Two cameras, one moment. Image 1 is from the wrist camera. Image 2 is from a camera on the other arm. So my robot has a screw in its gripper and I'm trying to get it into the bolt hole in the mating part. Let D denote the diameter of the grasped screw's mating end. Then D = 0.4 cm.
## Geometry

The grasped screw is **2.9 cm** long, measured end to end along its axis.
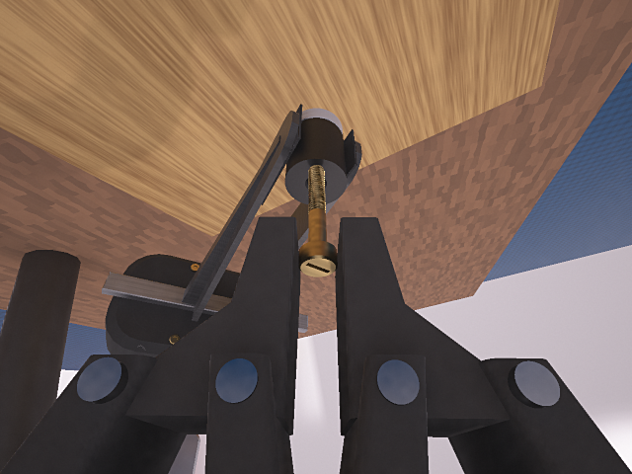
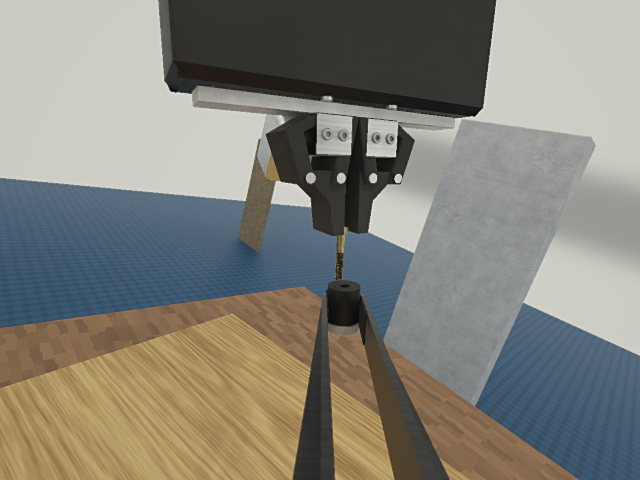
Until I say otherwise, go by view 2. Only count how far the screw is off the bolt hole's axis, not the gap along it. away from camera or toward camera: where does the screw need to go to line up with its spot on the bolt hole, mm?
toward camera, 5 mm
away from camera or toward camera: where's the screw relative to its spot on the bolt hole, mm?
away from camera, 5 mm
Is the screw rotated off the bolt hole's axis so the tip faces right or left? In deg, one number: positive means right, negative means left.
-1
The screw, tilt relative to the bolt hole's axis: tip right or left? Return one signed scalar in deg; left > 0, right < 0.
1
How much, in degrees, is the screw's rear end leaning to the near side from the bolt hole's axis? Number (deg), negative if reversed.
0
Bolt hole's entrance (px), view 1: [316, 183]
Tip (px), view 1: [316, 170]
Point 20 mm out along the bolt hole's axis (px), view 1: [315, 244]
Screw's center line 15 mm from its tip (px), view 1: [317, 215]
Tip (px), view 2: [338, 279]
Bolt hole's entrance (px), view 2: [344, 285]
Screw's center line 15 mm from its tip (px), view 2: [340, 251]
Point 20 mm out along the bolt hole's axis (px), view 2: [346, 247]
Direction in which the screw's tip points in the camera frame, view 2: [-0.04, 0.98, 0.22]
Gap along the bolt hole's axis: 2 mm
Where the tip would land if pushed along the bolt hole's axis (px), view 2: [338, 281]
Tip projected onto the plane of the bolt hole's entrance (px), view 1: [316, 166]
